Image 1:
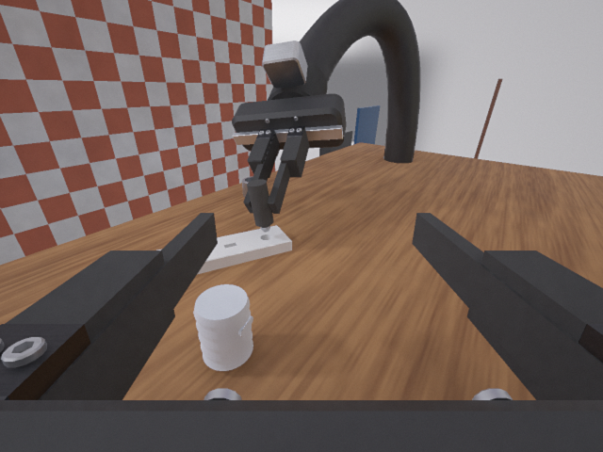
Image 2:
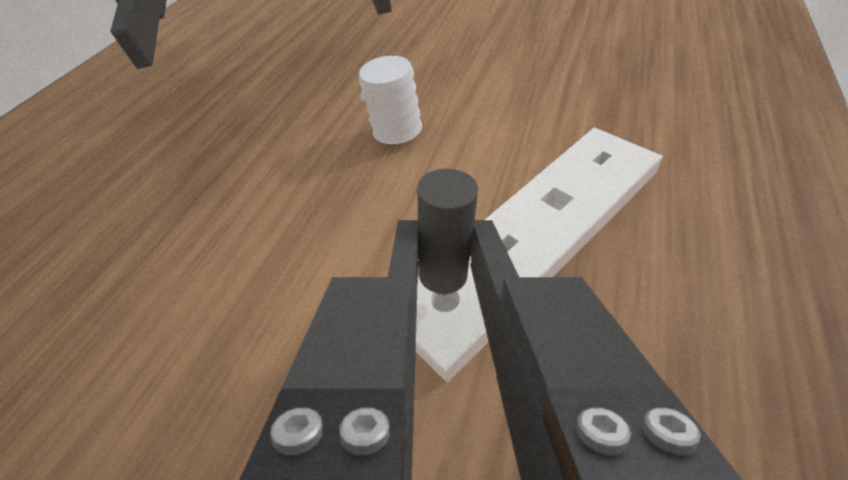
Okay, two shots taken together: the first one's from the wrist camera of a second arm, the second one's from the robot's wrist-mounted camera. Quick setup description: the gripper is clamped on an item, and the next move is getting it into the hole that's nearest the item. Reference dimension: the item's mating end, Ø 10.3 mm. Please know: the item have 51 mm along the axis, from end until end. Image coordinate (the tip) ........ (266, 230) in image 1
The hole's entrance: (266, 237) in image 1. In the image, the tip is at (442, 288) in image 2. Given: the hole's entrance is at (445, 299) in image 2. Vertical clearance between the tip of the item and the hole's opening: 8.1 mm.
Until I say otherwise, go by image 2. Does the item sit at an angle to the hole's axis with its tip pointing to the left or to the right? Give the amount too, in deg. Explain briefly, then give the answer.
Tip at (442, 288)
50 mm back along its center line: (447, 188)
If it were straight, that would be at (426, 197)
The difference has a component of 22.3 px to the right
At about 3.37 px/mm, that's 22.3 / 3.37 = 6.6 mm
Its upper end leans asin(6.6 / 50) = 8° that way, so its tip points to the left
Answer: 8° left

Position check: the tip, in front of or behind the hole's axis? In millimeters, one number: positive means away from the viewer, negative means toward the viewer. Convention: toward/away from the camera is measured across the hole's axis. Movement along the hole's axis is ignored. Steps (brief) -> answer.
Image 2: tip at (442, 288), hole at (445, 299)
Image 1: tip at (266, 230), hole at (266, 237)
Let g be the gap along the axis, d the offset away from image 2's camera, and s the offset to the right in image 2
s ≈ -0.5 mm
In image 2 it looks 4.2 mm out along the axis: 0.52 g + 0.85 d = 4.2
In image 1 it looks 7.0 mm out along the axis: 0.87 g - 0.47 d + 0.14 s = 7.0
Solving: g = 8.1 mm, d = 0.0 mm
Answer: 0.0

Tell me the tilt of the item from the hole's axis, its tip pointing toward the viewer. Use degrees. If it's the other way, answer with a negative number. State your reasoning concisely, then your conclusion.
If it were straight, the item would be seen about 33° from end-on
It's seen about 37° from end-on
Its upper end leans 37 - 33 = 4° away from the viewer, so its tip points toward the viewer
Answer: +4

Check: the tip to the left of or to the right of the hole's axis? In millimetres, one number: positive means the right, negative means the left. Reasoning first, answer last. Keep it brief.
Tip at (442, 288), hole at (445, 299)
Gap along the axis ≈ 8.1 mm
Pushed straight in, it lands at (444, 299)
Its miss has a component of 1.1 px to the left
Scale that way ≈ 2.49 px/mm
Offset = 1.1 / 2.49 = 0.4 mm
Answer: -0.4
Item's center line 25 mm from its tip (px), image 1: (261, 207)
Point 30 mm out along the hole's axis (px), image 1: (265, 210)
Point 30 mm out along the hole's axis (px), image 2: (437, 254)
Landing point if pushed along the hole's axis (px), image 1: (266, 237)

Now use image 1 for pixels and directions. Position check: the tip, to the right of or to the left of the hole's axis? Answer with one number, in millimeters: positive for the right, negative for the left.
+0.4
